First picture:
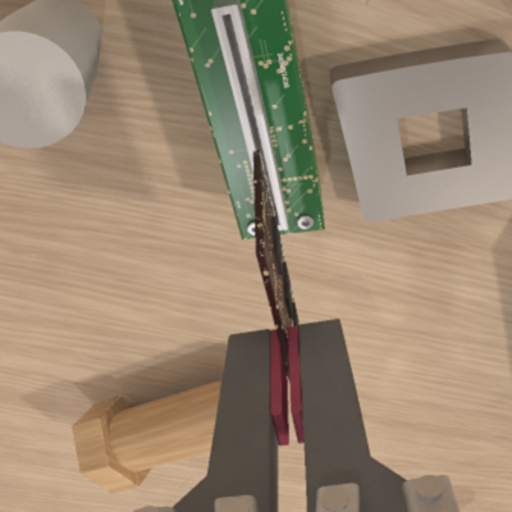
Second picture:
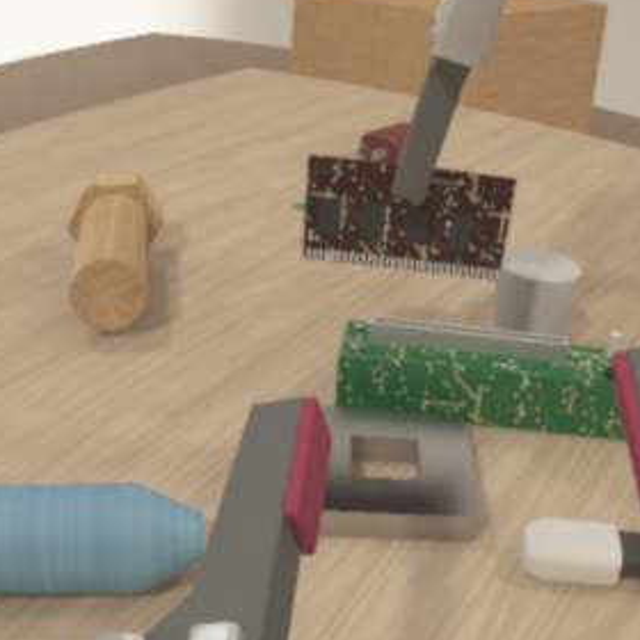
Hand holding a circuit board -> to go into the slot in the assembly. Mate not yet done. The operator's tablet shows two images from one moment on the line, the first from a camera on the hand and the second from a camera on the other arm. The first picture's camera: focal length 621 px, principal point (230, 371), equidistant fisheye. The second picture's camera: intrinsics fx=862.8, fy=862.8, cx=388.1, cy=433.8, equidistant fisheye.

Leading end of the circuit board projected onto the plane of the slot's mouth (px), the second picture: (395, 325)
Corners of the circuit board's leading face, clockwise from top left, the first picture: (253, 154), (260, 153), (301, 334), (296, 334)
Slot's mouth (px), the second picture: (469, 330)
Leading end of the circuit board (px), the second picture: (400, 268)
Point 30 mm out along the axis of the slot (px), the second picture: (481, 249)

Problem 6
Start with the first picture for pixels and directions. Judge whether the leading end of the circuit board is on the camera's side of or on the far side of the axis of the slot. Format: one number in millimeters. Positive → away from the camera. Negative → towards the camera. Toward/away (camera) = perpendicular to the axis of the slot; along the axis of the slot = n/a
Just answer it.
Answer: 25

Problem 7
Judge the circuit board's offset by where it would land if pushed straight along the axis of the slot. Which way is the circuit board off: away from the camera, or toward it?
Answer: away
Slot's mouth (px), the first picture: (254, 130)
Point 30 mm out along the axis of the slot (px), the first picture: (252, 200)
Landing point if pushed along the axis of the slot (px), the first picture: (280, 204)
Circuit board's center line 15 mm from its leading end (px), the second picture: (405, 226)
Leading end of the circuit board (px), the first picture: (281, 255)
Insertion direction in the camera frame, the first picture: [0.05, -0.80, 0.60]

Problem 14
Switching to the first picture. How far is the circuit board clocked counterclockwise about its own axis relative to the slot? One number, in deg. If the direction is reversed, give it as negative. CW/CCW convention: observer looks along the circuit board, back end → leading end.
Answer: 0.4
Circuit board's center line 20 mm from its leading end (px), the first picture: (285, 311)

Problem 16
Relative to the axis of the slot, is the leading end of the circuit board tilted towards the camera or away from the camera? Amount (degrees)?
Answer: 1.3° away
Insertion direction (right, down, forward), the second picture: [-0.08, 0.82, 0.56]

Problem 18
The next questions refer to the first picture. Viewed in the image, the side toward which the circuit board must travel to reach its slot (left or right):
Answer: Left

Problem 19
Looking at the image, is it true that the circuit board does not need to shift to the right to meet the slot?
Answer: Yes
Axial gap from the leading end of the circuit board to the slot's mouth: 21 mm

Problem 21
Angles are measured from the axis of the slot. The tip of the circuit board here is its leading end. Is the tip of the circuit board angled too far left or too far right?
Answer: Too far left

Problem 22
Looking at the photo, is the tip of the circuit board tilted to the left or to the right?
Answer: To the left.
